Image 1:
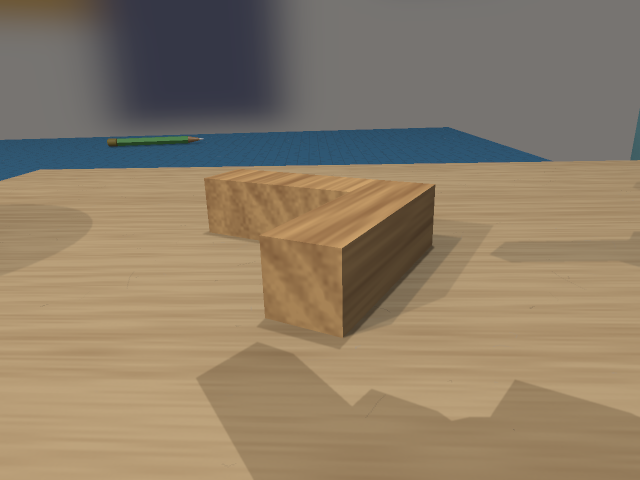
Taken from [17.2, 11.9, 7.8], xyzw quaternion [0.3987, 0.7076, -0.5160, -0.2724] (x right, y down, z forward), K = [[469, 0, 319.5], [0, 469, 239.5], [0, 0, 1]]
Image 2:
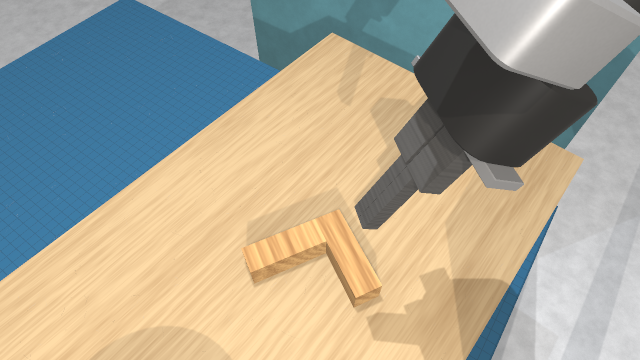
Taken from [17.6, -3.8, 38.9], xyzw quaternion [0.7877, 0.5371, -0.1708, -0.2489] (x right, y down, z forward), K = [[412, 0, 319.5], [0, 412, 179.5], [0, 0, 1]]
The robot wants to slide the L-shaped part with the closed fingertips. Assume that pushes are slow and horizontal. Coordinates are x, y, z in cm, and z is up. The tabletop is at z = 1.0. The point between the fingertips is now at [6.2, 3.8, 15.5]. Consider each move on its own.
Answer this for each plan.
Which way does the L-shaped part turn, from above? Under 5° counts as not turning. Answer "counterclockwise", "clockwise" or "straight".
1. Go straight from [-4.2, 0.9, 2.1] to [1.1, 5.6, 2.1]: clockwise
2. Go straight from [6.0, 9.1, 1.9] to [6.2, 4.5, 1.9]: clockwise
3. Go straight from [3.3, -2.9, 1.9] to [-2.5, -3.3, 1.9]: clockwise
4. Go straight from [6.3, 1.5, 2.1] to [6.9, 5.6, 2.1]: counterclockwise
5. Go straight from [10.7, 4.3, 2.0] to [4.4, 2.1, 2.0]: straight
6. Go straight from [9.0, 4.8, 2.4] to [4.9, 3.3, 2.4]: straight
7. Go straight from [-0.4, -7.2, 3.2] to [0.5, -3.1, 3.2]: straight
